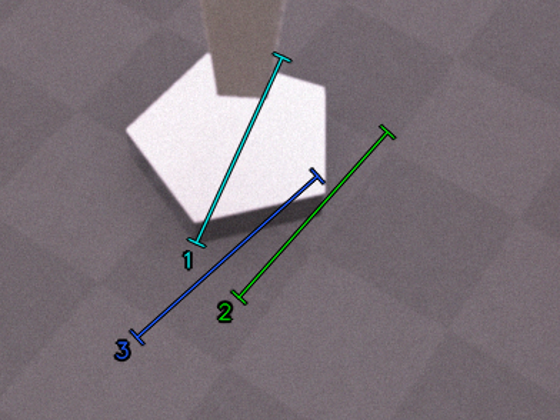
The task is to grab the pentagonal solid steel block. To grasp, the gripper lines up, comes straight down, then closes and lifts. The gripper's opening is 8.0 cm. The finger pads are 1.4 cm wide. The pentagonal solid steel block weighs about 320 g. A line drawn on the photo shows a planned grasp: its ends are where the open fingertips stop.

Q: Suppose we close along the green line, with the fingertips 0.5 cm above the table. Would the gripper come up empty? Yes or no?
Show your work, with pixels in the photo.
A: Open fingertips: [238, 297] and [387, 132]
Way in: clear.
The fingers overlap it by 0.9 cm from their tips.
They meet a corner or a slope.
That's too steep for friction to hold.
Answer: Yes
